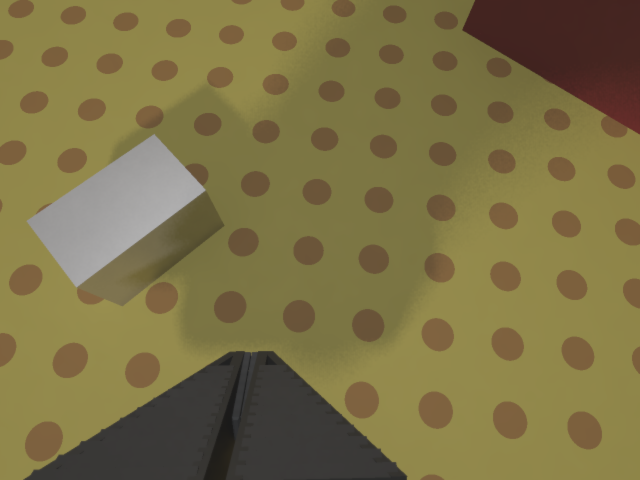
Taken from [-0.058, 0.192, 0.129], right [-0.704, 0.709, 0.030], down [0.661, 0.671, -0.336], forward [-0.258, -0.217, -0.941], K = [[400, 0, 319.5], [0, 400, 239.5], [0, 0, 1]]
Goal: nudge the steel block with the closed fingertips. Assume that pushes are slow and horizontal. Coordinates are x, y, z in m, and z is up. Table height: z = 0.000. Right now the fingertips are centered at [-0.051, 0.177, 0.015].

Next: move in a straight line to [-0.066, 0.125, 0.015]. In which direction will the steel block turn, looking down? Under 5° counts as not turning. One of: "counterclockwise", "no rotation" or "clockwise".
counterclockwise
